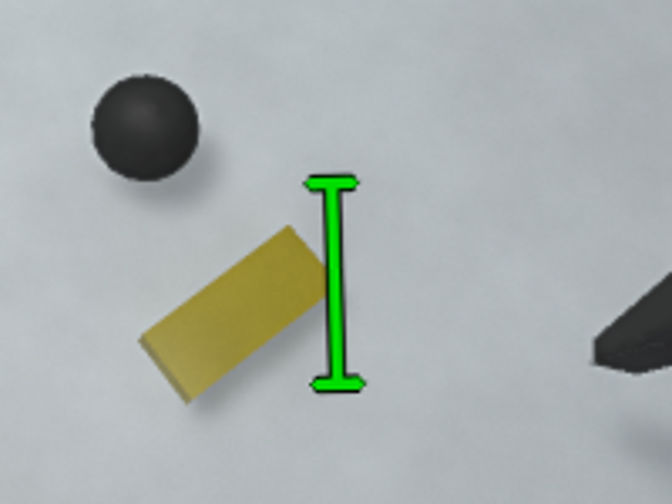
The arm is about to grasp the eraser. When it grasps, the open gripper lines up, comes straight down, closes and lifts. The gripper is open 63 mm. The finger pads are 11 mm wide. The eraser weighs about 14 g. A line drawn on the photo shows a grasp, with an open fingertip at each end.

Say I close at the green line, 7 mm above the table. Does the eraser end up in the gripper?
No
